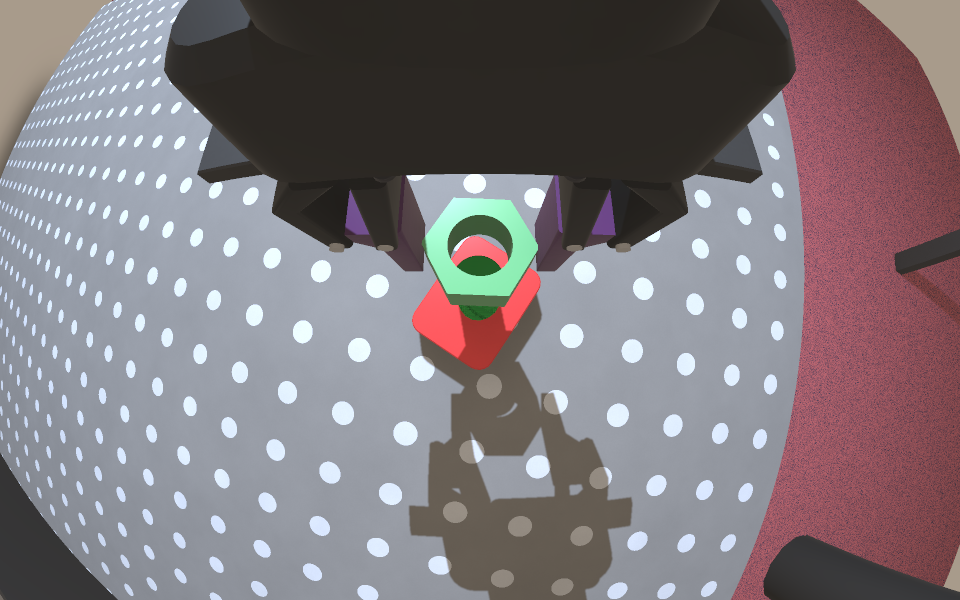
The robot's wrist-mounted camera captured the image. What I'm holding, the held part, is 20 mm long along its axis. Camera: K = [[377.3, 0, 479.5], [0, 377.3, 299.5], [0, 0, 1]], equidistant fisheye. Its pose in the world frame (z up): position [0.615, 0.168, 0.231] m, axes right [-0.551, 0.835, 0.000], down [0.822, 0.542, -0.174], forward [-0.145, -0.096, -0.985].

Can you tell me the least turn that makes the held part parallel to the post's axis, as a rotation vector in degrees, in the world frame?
[0, 2, 0]
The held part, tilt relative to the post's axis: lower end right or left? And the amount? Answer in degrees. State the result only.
1° left
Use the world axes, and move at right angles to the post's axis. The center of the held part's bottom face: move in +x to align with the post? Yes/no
Yes
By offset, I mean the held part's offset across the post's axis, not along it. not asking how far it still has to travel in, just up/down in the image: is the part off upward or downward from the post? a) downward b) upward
b
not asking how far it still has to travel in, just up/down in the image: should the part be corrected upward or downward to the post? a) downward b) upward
a
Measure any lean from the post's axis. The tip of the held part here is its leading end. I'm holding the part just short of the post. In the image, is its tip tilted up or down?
Down
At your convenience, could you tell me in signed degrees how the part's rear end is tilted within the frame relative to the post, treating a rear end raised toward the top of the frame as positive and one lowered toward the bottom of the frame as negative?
+2°
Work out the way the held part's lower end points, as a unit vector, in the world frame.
[0.04, 0.01, -1.00]
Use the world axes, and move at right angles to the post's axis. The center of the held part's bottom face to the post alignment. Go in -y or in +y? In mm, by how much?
3.3 mm +y
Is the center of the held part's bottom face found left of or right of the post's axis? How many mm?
0.5 mm right
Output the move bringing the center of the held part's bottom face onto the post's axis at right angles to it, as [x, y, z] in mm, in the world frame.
[5.9, 3.3, 0.0]
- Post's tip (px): (478,280)
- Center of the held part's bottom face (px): (479,261)
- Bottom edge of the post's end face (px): (478,304)
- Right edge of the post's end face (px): (503,280)
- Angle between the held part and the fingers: 2°
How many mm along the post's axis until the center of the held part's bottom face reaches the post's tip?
Hard to tell when looking along the axis: about 0 to 11 mm. A look from the side would help.
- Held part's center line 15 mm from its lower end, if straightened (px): (479,250)
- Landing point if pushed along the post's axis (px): (479,265)
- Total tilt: 2°
